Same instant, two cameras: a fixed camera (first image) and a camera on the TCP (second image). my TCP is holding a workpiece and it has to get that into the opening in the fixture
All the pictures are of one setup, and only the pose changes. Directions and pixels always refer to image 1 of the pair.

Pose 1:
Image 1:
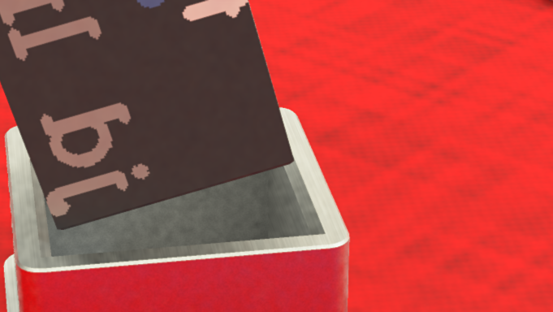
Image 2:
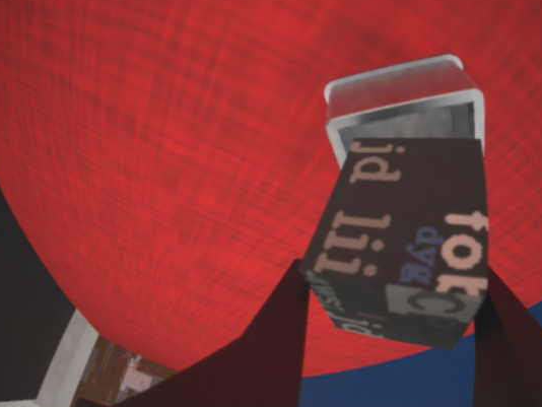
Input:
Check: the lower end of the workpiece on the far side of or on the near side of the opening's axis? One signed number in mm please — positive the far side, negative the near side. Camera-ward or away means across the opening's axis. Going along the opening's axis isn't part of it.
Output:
0

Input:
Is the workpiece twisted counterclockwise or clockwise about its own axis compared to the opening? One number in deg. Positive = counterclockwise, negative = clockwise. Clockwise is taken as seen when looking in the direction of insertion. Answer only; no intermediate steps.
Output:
-3

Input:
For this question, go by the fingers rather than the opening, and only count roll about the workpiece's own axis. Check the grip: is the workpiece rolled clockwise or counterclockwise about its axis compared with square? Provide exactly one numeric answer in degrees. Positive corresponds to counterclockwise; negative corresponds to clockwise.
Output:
+20

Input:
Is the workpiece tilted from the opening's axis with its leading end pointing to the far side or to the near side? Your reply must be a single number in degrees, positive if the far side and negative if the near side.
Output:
+2

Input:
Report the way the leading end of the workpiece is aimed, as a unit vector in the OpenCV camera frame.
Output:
[0.24, 0.82, 0.52]

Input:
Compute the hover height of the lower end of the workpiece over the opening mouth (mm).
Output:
7 mm

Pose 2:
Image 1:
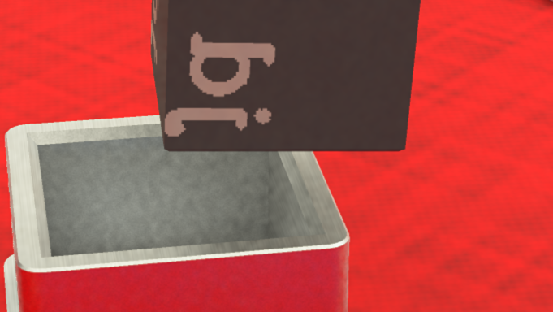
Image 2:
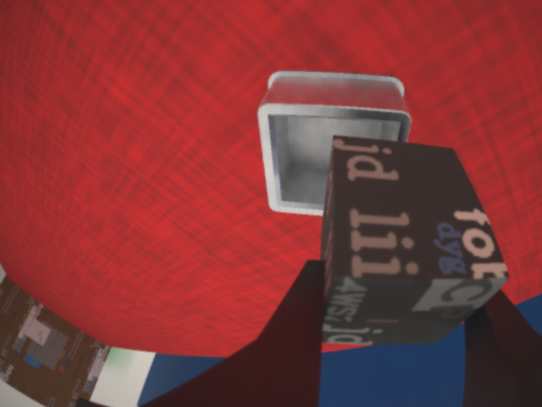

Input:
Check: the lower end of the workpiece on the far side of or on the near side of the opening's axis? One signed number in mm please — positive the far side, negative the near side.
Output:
+6

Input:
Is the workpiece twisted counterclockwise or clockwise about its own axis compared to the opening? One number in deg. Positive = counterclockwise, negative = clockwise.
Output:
-3

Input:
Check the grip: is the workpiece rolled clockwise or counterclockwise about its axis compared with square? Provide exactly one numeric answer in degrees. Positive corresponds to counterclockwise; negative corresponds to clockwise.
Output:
-1

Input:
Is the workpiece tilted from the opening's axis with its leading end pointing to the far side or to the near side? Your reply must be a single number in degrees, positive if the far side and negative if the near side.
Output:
0

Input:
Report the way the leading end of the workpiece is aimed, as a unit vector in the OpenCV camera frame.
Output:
[-0.07, 0.88, 0.48]

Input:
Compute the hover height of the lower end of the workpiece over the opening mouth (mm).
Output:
11 mm

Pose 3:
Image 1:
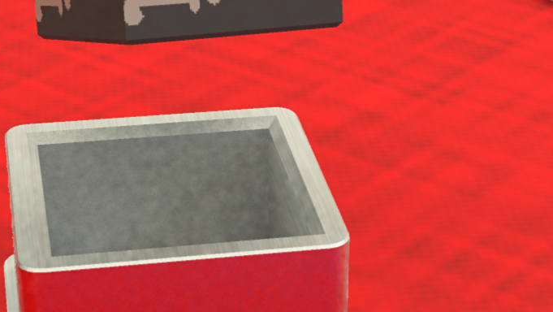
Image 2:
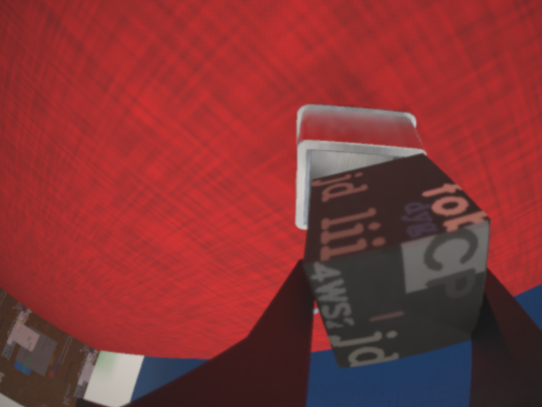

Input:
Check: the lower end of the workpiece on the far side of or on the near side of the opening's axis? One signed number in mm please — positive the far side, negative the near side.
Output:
+12

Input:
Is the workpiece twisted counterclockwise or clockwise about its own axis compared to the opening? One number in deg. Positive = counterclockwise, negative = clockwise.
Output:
+19

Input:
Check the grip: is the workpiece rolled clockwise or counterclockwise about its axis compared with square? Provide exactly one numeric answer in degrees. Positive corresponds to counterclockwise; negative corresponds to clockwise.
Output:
+19

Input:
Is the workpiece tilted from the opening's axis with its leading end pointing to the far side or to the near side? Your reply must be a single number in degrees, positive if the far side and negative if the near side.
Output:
-19

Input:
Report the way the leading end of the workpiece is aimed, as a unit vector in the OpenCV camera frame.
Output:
[0.06, 0.98, 0.17]

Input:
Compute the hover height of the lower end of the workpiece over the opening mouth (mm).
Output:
21 mm
